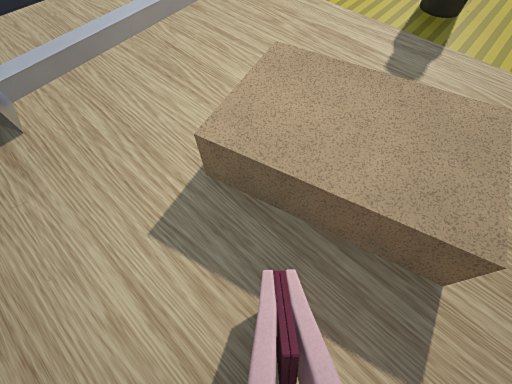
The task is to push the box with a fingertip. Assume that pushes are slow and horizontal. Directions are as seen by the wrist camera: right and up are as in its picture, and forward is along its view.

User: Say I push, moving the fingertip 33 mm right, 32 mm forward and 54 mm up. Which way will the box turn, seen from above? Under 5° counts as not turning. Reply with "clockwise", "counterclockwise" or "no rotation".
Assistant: no rotation

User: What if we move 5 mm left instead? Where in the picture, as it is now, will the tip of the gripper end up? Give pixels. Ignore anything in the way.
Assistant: (266, 288)
